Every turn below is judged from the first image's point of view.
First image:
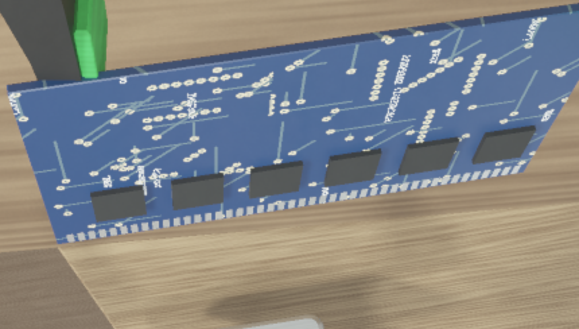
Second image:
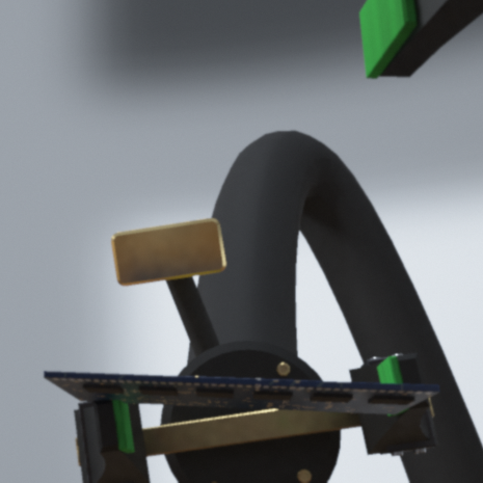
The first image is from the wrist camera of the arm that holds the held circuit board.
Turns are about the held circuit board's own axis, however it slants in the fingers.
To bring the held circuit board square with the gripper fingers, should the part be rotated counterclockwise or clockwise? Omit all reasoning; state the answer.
Clockwise
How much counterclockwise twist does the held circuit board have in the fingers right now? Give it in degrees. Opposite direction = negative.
10.6
